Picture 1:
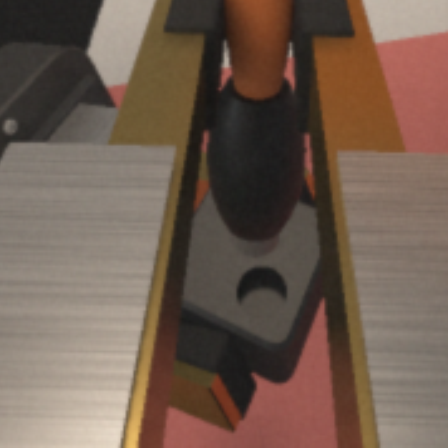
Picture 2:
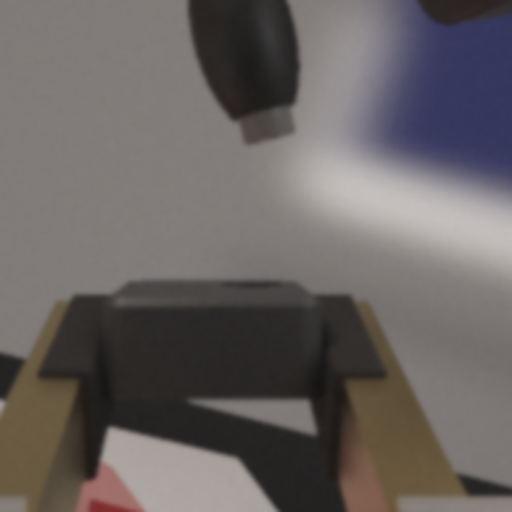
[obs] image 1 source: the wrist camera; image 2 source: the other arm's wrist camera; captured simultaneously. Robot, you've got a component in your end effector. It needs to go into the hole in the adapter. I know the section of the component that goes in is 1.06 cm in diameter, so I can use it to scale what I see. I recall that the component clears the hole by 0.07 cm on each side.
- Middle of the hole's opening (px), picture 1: [261, 291]
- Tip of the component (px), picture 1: [254, 237]
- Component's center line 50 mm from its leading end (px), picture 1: [258, 27]
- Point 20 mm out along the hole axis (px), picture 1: [257, 241]
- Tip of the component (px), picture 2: [270, 139]
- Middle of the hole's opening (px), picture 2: [252, 284]
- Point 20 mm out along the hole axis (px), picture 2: [251, 181]
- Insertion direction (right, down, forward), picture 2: [0.00, 1.00, -0.04]
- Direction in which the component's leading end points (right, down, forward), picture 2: [0.25, 0.97, 0.00]
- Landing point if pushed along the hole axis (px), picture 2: [271, 283]
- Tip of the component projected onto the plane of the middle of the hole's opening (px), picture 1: [261, 310]
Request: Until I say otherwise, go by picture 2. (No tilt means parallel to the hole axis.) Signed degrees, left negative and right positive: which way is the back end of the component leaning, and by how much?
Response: -14°
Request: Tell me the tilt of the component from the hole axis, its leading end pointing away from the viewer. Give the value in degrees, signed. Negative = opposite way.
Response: 4
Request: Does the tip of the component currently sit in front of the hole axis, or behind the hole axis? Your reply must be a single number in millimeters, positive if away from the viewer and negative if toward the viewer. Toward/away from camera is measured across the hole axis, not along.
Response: 2
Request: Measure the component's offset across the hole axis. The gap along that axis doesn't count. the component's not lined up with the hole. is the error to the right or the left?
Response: to the right
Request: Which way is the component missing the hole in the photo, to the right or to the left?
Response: It's missing it to the right.
